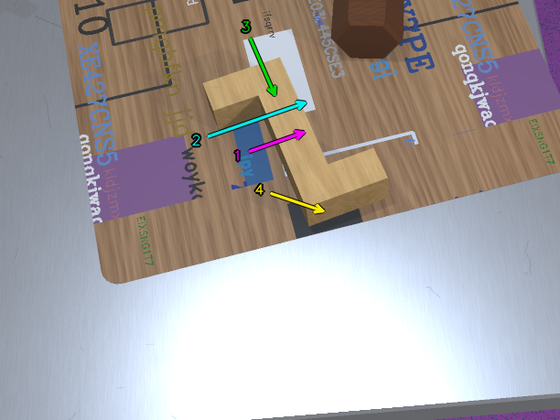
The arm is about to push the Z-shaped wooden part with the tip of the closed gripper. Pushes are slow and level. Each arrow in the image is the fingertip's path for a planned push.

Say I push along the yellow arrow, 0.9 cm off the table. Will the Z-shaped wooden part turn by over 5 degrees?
Yes.

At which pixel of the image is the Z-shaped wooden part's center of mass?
[294, 139]

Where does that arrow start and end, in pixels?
From [271, 193] to [322, 210]
